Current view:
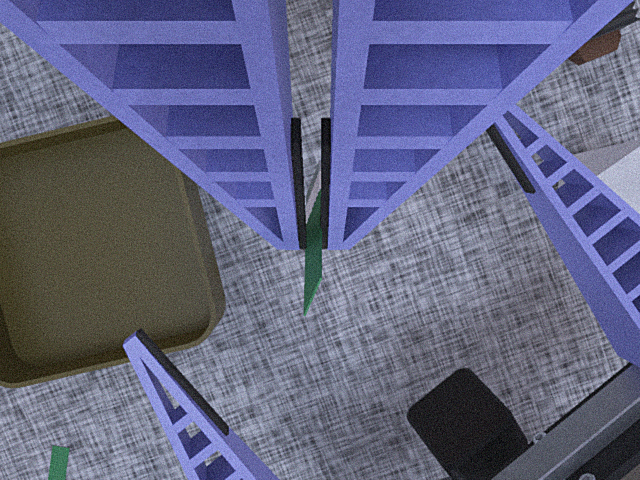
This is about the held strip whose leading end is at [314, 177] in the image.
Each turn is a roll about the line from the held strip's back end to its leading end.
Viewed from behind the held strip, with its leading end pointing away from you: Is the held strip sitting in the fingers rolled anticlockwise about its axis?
no

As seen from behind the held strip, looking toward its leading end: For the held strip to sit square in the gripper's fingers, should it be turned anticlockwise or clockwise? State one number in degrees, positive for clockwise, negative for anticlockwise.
-17.5

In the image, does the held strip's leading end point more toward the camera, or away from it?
away

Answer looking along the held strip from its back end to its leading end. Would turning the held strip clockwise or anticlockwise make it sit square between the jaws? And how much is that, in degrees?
anticlockwise, 17.5°
